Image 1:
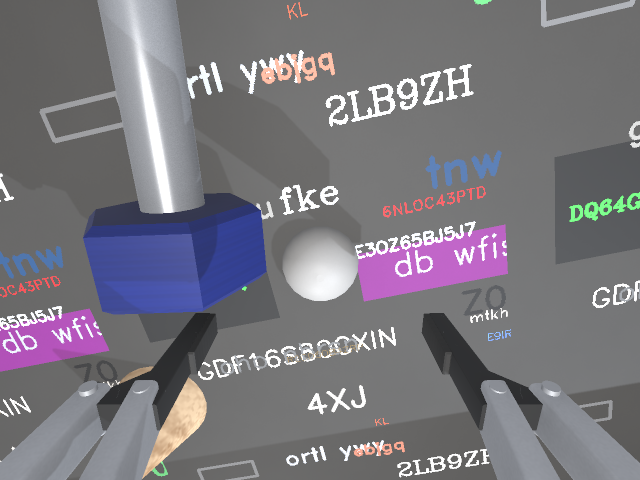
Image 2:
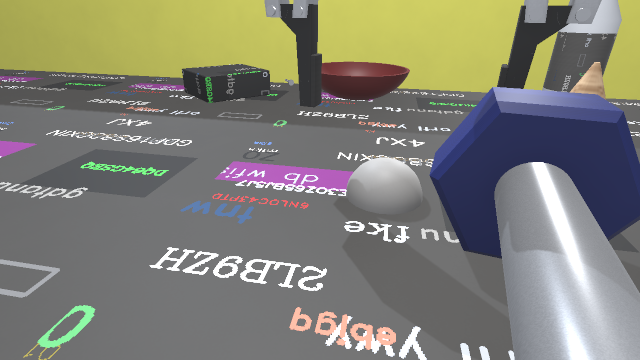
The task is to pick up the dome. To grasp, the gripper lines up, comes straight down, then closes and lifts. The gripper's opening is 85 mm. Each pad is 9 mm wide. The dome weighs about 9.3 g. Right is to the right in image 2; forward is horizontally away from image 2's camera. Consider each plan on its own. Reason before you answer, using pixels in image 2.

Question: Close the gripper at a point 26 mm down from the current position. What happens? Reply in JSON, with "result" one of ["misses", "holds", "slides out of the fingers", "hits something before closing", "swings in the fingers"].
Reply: Open fingertips: (317, 150) and (477, 177)
Their height above the table: 14 mm
Way in: clear.
The fingers overlap it by 4 mm from their tips.
They meet a corner or a slope.
That's too steep for friction to hold.
Answer: {"result": "slides out of the fingers"}

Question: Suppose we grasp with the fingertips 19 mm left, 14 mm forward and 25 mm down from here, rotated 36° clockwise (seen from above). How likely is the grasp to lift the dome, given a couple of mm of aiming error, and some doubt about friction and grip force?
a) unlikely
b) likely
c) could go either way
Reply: Open fingertips: (315, 131) and (406, 179)
Their height above the table: 15 mm
Way in: clear.
The fingers overlap it by 4 mm from their tips.
They meet a corner or a slope.
That's too steep for friction to hold.
Answer: a
